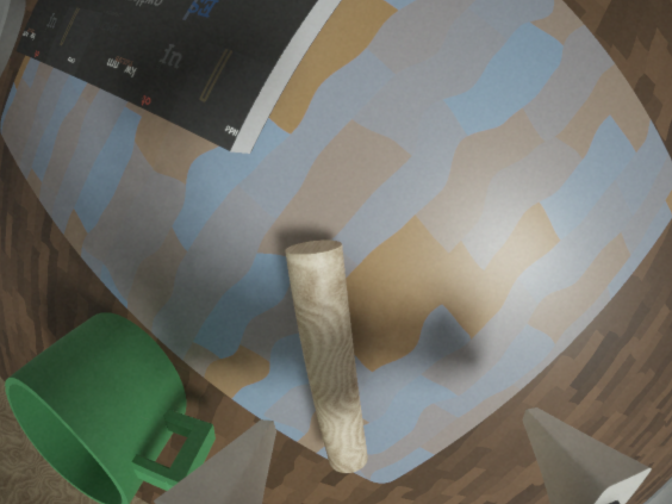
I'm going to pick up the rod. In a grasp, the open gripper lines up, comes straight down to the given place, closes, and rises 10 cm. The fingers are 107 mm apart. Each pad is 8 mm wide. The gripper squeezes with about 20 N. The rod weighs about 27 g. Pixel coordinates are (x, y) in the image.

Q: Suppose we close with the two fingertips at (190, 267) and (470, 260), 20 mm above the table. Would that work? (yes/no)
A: no
